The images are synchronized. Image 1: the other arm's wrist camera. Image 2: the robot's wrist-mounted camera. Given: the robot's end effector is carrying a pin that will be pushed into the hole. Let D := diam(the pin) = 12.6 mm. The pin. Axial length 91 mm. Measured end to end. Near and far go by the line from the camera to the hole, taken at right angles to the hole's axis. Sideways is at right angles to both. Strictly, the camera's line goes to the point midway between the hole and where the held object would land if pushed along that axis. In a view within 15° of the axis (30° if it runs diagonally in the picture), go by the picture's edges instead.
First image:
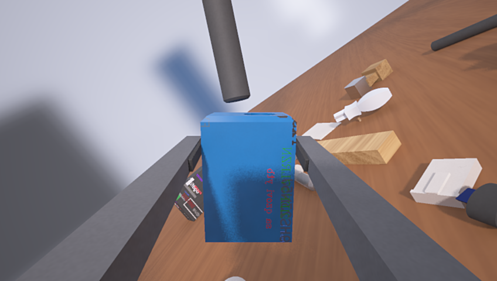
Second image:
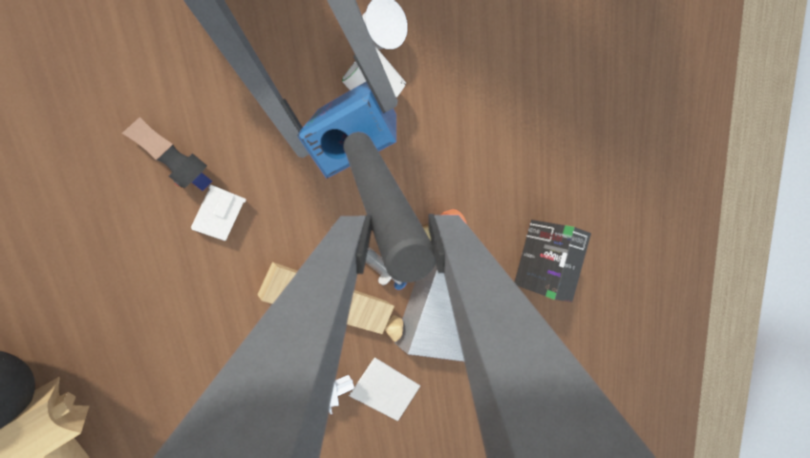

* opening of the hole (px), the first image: (259, 114)
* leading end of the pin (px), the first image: (237, 100)
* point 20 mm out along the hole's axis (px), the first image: (260, 66)
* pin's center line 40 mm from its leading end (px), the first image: (218, 10)
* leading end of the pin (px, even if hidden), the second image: (358, 145)
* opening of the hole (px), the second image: (336, 144)
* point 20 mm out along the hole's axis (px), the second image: (329, 159)
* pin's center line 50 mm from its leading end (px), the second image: (379, 192)
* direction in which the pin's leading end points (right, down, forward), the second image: [-0.24, -0.49, 0.84]
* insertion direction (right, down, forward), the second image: [-0.02, -0.51, 0.86]
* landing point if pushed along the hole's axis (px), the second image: (359, 141)
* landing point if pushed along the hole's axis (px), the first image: (237, 113)

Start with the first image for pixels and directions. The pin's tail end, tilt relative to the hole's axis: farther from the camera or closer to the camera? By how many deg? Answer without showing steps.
farther, 6°

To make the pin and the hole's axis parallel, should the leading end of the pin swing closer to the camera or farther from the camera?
farther

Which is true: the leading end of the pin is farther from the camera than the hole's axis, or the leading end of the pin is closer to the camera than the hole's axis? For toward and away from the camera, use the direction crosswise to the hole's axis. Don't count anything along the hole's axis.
farther

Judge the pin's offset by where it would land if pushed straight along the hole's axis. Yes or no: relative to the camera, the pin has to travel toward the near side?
Yes

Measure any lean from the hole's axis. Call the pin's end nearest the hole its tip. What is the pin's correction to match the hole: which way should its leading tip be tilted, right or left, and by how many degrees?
Left, 12 degrees

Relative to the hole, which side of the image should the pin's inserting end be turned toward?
Left

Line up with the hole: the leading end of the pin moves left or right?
right

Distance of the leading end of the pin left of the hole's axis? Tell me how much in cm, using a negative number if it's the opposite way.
1.0

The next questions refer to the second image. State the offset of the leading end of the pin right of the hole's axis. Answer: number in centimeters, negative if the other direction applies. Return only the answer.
0.9

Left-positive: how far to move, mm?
9 mm

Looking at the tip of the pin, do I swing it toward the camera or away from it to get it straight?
Toward

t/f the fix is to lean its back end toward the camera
false
